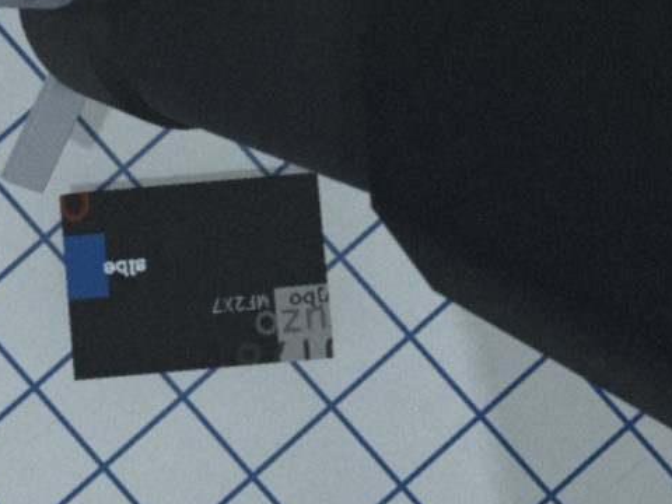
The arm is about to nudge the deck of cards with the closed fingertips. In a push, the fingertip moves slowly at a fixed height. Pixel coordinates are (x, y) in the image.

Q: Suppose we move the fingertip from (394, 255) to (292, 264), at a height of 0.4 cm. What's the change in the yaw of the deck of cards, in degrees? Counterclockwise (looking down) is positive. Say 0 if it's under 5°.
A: 0
